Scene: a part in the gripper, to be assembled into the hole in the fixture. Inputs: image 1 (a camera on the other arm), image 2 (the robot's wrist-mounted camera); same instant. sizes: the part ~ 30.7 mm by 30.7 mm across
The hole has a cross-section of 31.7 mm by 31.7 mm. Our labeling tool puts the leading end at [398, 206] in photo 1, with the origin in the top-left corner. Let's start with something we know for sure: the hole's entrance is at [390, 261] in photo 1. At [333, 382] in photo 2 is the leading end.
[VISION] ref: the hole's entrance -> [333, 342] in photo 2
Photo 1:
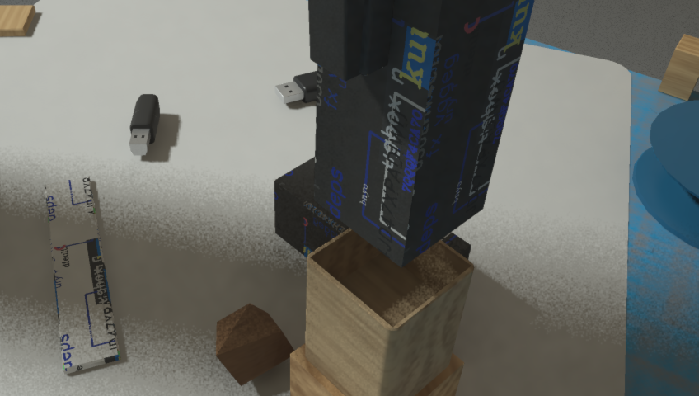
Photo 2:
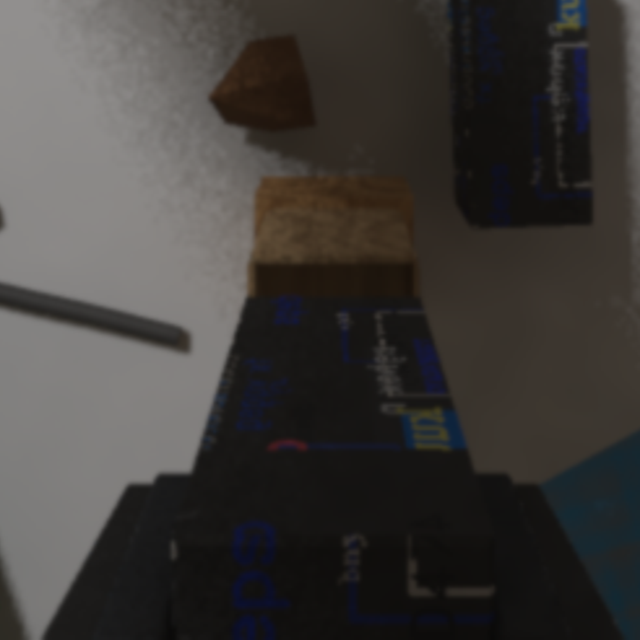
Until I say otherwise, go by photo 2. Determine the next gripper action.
It's lined up and straight, so push it straight in.
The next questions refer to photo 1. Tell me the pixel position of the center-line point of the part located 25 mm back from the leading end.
[409, 128]
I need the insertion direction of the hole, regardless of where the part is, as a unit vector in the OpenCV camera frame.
[-0.05, 0.73, 0.68]
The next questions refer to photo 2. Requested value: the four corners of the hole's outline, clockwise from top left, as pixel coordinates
[253, 262], [413, 262], [413, 421], [253, 421]
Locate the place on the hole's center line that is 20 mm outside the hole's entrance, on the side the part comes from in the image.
[333, 380]
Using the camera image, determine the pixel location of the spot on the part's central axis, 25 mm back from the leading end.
[333, 444]
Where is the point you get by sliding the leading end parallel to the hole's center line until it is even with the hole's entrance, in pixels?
[333, 341]
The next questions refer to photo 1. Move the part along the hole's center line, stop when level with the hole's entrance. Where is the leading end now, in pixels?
[390, 261]
